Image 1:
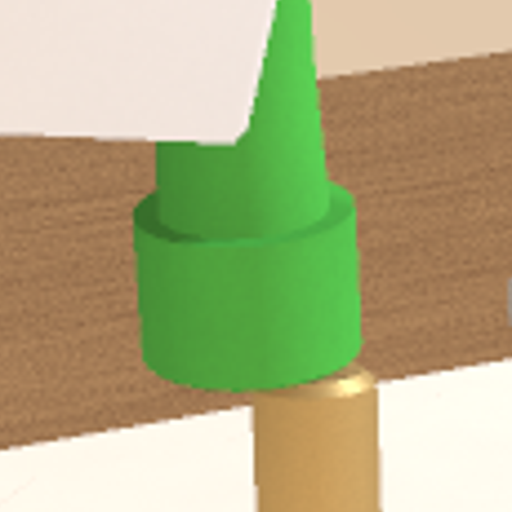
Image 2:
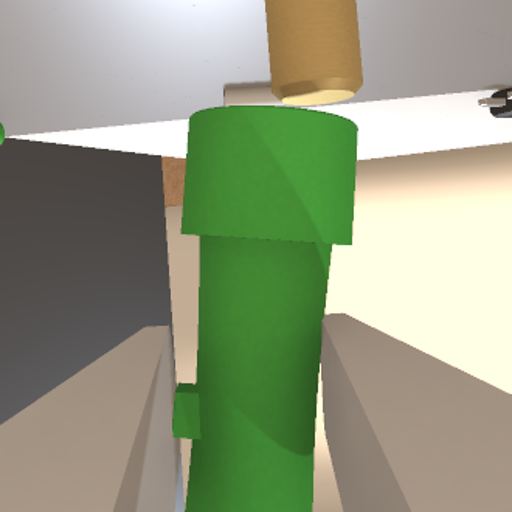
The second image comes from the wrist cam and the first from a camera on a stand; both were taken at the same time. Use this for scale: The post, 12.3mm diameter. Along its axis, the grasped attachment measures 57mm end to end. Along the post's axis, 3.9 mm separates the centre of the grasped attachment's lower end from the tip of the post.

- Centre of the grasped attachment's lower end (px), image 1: [252, 351]
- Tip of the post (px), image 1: [313, 371]
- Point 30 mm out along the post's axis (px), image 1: [301, 68]
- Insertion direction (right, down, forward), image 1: [0.03, 0.97, 0.24]
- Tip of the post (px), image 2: [317, 98]
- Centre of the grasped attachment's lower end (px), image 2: [272, 122]
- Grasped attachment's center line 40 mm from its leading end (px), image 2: [252, 450]
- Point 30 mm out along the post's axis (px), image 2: [336, 322]
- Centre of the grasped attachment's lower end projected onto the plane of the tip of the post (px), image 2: [270, 92]
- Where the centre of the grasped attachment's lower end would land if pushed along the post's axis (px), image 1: [253, 390]
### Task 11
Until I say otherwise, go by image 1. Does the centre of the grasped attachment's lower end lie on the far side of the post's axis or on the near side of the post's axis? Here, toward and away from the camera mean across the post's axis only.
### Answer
Near side
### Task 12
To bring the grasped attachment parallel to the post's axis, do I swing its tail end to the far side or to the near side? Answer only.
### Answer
Far side
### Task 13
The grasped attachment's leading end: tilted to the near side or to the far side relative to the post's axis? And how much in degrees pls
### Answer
Far side, 8°
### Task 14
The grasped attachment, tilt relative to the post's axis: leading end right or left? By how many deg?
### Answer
Right, 1°
